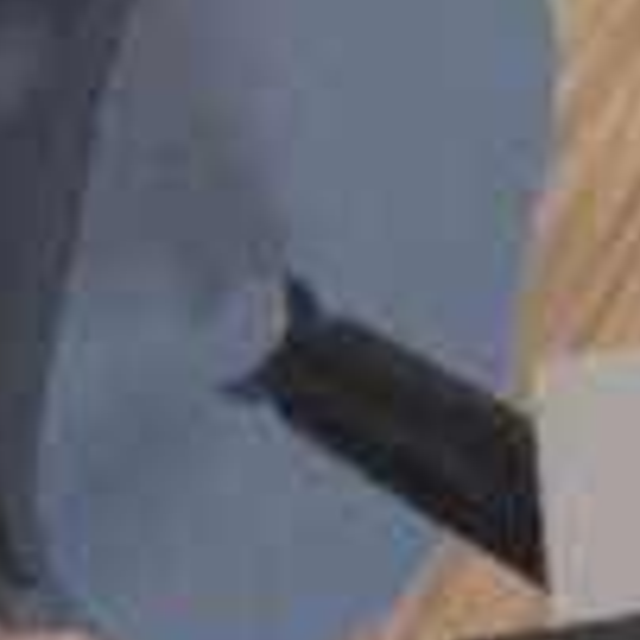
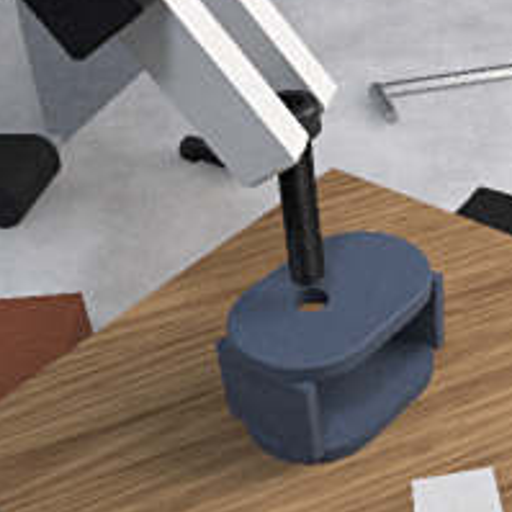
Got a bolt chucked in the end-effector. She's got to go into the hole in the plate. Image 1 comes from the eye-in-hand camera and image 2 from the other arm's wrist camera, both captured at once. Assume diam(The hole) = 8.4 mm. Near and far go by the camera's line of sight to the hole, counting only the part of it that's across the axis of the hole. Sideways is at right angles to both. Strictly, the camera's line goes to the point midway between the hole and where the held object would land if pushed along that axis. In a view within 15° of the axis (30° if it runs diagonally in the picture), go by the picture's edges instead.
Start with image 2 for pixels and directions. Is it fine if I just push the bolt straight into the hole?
Yes. It's lined up and straight, so slide it straight in.
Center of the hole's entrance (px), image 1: (265, 339)
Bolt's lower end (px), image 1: (323, 374)
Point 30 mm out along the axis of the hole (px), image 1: (557, 513)
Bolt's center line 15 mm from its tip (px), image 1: (467, 460)
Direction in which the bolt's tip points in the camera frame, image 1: [-0.56, -0.21, 0.81]
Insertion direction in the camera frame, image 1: [-0.56, -0.21, 0.81]
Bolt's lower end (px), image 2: (308, 276)
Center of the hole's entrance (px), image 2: (310, 299)
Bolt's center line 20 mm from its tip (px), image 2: (299, 201)
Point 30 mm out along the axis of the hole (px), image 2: (297, 188)
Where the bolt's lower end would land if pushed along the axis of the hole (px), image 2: (310, 299)
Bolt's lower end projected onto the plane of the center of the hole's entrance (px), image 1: (265, 339)
